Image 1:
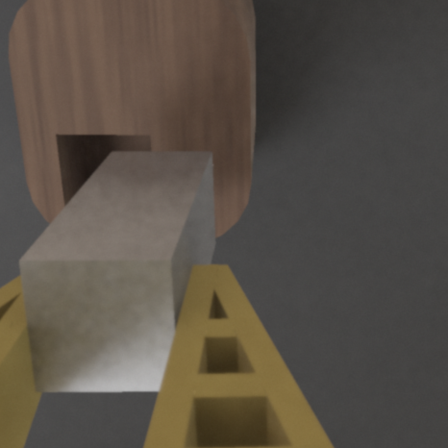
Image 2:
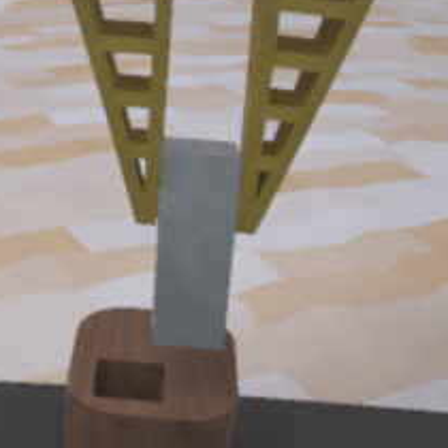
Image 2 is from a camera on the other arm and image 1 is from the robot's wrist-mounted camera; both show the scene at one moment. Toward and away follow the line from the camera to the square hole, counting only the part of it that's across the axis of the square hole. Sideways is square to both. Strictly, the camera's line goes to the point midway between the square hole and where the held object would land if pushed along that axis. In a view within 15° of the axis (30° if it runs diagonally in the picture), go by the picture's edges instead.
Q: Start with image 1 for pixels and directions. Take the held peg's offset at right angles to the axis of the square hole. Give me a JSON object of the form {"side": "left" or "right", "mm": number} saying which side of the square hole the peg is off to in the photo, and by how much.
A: {"side": "right", "mm": 9.2}
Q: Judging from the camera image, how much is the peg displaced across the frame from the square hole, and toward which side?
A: 9.2 mm toward the right
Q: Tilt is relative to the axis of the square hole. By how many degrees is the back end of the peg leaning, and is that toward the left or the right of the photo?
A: 4°, toward the left.
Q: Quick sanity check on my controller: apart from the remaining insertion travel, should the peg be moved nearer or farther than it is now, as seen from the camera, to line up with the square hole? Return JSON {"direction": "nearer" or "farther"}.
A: {"direction": "farther"}
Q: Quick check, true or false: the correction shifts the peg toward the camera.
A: False
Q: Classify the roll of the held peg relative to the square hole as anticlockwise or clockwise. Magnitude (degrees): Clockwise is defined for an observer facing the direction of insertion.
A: anticlockwise, 1°
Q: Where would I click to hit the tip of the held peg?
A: x=164, y=198
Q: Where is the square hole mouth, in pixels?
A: x=107, y=177
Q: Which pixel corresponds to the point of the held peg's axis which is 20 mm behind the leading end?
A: x=138, y=252
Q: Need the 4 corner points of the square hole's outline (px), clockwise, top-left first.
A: x=55, y=134, x=150, y=135, x=155, y=218, x=65, y=217
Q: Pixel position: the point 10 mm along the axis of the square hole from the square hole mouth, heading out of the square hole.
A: x=93, y=205
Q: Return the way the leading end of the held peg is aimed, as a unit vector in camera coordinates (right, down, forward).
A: [-0.01, -0.30, 0.95]
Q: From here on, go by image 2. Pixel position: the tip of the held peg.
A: x=186, y=332
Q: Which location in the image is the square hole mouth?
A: x=128, y=379
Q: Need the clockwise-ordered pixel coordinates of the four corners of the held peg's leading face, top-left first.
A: x=151, y=316, x=219, y=321, x=223, y=349, x=150, y=344
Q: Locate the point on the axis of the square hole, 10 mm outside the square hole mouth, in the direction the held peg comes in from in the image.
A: x=132, y=338
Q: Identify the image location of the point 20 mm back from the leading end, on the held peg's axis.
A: x=194, y=238
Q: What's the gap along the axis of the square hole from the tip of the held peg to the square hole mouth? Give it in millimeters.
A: 11.6 mm
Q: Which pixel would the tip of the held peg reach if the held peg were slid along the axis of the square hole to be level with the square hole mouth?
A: x=180, y=379
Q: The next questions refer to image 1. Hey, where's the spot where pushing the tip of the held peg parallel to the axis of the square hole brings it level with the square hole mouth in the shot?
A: x=174, y=166
